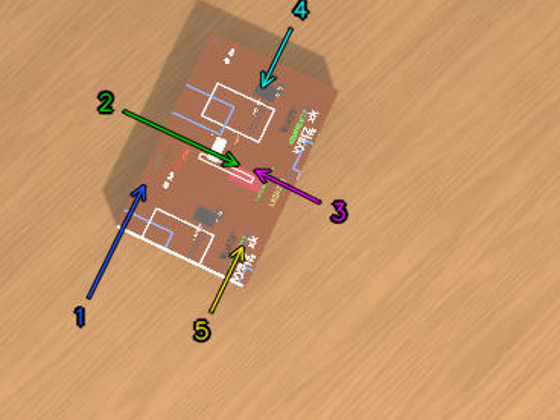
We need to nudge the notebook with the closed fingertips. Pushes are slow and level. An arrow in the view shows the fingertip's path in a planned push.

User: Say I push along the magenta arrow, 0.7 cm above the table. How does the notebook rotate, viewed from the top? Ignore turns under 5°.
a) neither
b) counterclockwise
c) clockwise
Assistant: a
